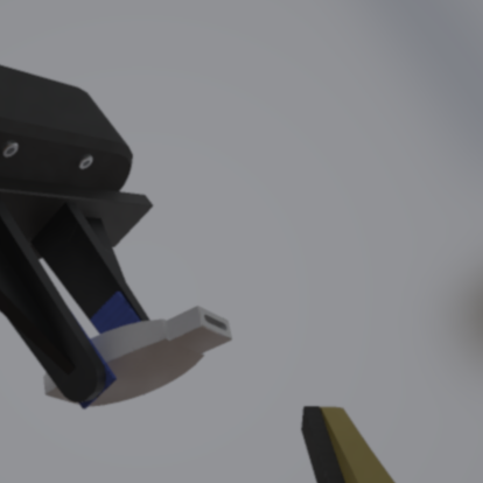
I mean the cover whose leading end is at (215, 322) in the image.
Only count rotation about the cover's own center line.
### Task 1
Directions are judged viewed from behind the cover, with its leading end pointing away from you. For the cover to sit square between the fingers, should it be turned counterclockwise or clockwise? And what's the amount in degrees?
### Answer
Clockwise, 20 deg

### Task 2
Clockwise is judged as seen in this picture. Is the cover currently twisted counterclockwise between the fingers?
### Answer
No

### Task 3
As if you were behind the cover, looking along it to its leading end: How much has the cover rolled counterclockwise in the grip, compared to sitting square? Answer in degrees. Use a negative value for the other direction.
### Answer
20

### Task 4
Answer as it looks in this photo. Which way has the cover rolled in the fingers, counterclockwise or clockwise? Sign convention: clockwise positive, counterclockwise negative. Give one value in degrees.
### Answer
20
